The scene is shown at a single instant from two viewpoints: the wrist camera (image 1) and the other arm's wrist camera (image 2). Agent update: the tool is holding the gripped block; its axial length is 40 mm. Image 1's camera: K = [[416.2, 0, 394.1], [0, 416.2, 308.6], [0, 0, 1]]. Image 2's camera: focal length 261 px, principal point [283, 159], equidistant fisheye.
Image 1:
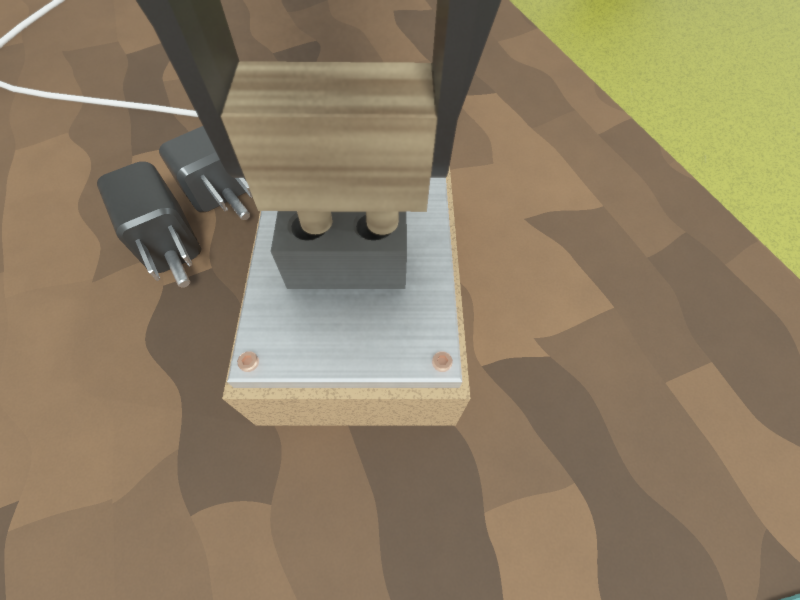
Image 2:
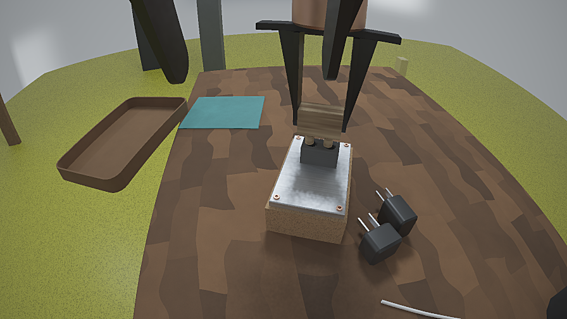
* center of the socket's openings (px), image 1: [340, 224]
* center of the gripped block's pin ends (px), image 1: [349, 223]
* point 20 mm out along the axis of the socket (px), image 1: [331, 170]
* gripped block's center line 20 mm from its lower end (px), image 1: [342, 167]
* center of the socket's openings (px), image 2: [320, 144]
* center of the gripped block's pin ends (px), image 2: [318, 144]
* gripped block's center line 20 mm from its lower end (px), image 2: [320, 127]
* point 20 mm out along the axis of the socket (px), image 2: [322, 127]
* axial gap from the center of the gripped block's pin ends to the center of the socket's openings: 0.3 mm
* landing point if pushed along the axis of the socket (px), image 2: [318, 144]
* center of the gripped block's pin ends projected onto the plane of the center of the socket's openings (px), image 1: [349, 224]

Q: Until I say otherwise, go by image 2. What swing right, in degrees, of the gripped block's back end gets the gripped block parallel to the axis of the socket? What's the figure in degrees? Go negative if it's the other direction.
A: 1

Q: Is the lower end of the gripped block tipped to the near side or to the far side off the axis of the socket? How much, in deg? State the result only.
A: 1° to the far side

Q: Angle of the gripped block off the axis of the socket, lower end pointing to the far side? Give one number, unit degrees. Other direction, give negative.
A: 1
